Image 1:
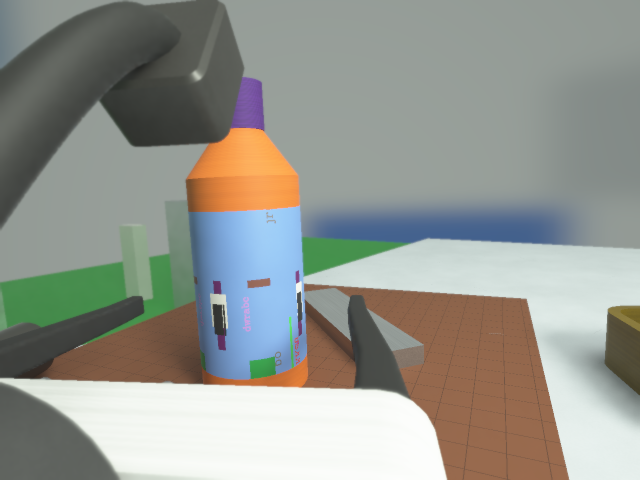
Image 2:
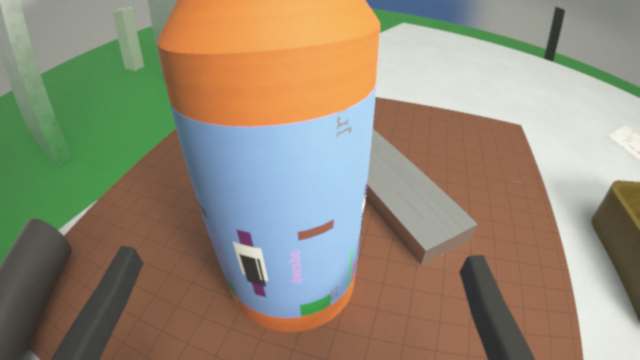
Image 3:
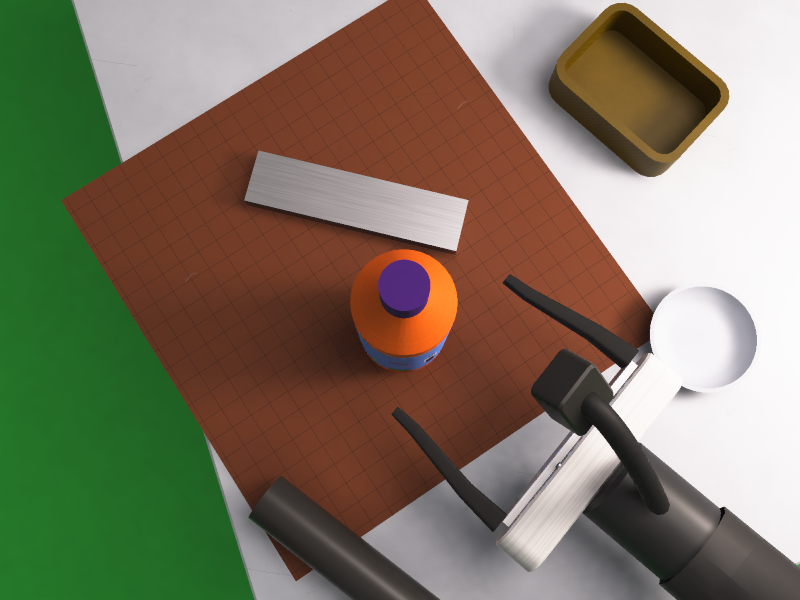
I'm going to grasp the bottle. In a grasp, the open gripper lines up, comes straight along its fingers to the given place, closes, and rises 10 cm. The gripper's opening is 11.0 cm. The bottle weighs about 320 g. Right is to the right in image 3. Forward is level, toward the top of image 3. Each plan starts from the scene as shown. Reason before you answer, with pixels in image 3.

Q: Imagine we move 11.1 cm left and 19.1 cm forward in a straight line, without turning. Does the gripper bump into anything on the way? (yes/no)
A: Path of the gripper's tip: (451, 343) to (291, 74)
Height above the table: 5.7 cm to 5.7 cm
After 4.8 cm, a finger hits the bottle at (373, 354).
Answer: yes

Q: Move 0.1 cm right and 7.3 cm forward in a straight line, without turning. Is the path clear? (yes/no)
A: Path of the gripper's tip: (451, 343) to (451, 237)
Height above the table: 5.7 cm to 5.7 cm
After 2.8 cm, a finger hits the bottle at (398, 363).
Answer: no

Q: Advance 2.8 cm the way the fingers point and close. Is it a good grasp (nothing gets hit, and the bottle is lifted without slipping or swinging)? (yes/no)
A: Open fingertips: (365, 379) and (471, 255)
Their height above the table: 5.7 cm
Way in: clear.
The fingers overlap it by 2.5 cm from their tips.
Width at the pads: 6.0 cm
Once gripped, the pads press on it about 15° from head-on.
Weight: about 320 g
Center of mass: (403, 314)
The pads can hold that.
Answer: yes

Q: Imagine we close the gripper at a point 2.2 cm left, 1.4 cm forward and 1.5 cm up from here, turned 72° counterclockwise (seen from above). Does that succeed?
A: Open fingertips: (375, 248) and (463, 391)
Their height above the table: 7.2 cm
Way in: clear.
The fingers overlap it by 2.5 cm from their tips.
Width at the pads: 6.1 cm
Once gripped, the pads press on it about 15° from head-on.
Weight: about 320 g
Center of mass: (403, 314)
The pads can hold that.
Answer: Yes.

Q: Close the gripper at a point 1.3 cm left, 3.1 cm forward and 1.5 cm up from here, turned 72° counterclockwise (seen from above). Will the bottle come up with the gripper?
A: Open fingertips: (388, 225) and (476, 365)
Their height above the table: 7.2 cm
Way in: clear.
The fingers overlap it by 0.9 cm from their tips.
They meet a corner or a slope.
That's too steep for friction to hold.
Answer: No.

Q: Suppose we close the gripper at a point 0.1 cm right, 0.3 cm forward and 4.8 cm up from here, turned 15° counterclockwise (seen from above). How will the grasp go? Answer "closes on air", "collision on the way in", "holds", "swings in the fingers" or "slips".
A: Open fingertips: (420, 410) and (494, 249)
Their height above the table: 10.5 cm
Way in: clear.
Between the pads: nothing. They close 0.4 cm short of it.
Answer: closes on air

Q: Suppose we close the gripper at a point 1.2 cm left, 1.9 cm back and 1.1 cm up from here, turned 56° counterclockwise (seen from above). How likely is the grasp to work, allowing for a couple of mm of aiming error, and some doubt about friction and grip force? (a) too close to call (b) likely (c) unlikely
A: Open fingertips: (411, 290) and (458, 453)
Their height above the table: 6.8 cm
Way in: a finger hits the bottle at (437, 284).
Answer: c

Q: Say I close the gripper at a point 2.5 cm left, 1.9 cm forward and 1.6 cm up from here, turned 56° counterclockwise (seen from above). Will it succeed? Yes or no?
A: Open fingertips: (391, 232) and (437, 392)
Their height above the table: 7.4 cm
Way in: clear.
The fingers overlap it by 2.5 cm from their tips.
Width at the pads: 6.1 cm
Once gripped, the pads press on it about 10° from head-on.
Weight: about 320 g
Center of mass: (403, 314)
The pads can hold that.
Answer: Yes
